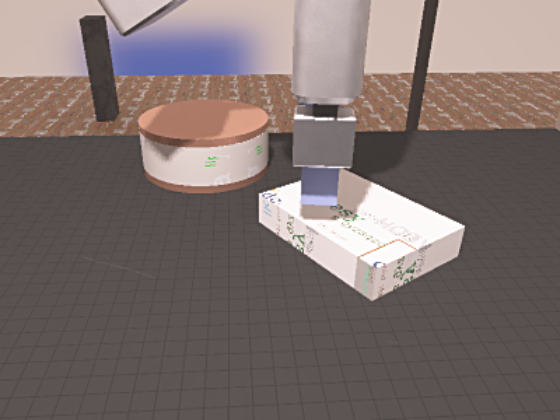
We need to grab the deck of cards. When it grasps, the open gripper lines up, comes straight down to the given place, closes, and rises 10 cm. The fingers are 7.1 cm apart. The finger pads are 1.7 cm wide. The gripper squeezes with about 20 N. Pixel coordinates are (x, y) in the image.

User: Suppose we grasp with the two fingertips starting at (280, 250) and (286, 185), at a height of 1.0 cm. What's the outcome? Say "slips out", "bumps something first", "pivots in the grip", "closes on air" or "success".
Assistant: slips out
